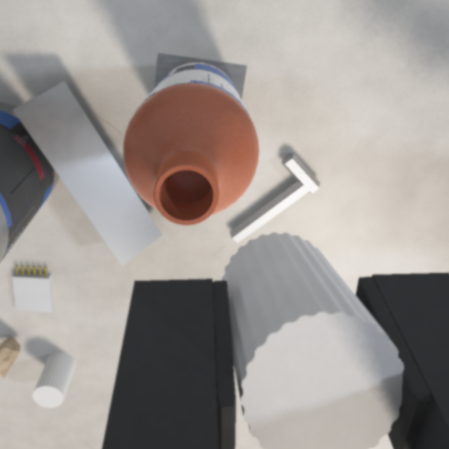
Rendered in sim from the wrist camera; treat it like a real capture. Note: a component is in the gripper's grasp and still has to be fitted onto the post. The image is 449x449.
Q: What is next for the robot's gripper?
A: Tilt the component's rear end 4° left and 6° away from the camera, pivoting on its leading end. Shift the component 15.8 mm left and 8.3 mm toward the camera. Then slide it straight on.
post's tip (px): (186, 195)
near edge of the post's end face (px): (182, 164)
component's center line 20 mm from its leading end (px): (314, 368)
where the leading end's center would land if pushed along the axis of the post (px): (258, 222)
